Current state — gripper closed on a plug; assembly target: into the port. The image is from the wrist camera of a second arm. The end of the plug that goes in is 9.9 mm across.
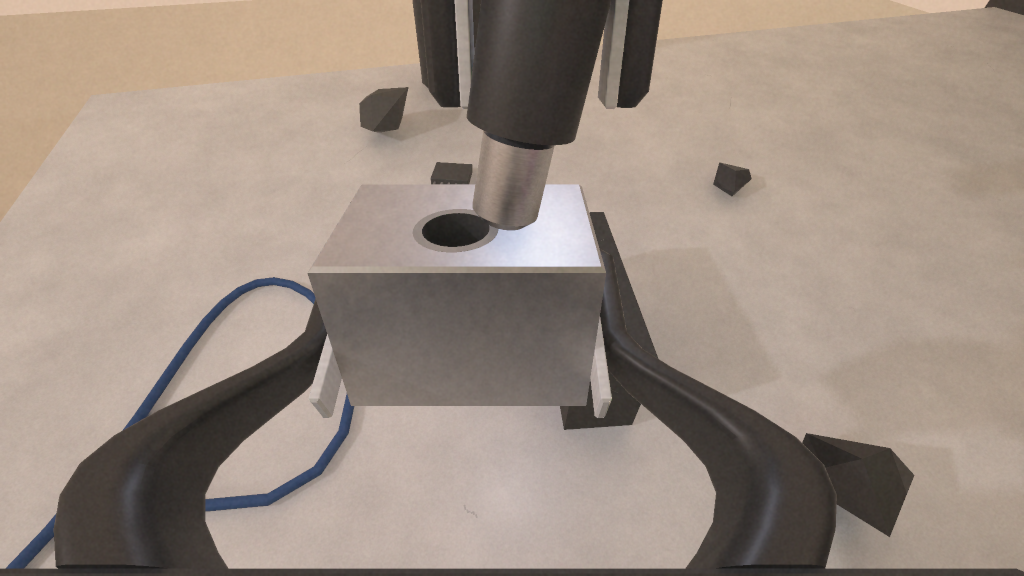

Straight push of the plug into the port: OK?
Not yet. Tilt the plug's tail end 10.8° to the left and 2.5° toward the viewer, pivoting on its tip. Move the plug 7.2 mm to the left. Then push it straight in.
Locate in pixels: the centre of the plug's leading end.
(503, 219)
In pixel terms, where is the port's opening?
(455, 229)
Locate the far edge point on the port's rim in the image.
(456, 213)
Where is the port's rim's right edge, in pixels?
(489, 227)
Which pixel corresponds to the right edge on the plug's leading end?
(525, 222)
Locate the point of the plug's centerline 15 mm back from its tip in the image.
(523, 118)
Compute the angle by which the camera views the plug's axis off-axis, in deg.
64.8°
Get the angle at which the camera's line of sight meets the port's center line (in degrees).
60.2°
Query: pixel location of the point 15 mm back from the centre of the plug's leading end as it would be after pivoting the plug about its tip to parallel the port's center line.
(502, 118)
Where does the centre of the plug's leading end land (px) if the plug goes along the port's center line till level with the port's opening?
(503, 225)
